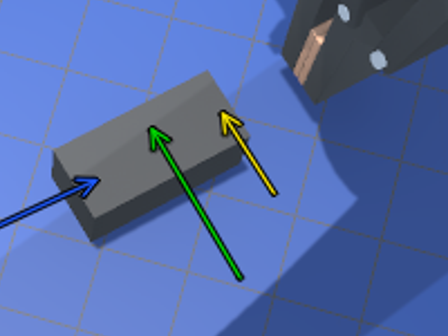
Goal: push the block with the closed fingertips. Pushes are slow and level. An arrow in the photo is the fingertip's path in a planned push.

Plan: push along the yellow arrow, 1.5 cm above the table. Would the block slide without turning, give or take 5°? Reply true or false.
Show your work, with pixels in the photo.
The push goes from (274, 193) to (223, 113).
In the photo, it goes mostly up.
The center of mass is at (148, 157). Projected to the push's height, it's at (150, 149).
The push's line passes right of the center of mass.
Pushing up, right of the center of mass, turns it counterclockwise.
Answer: false
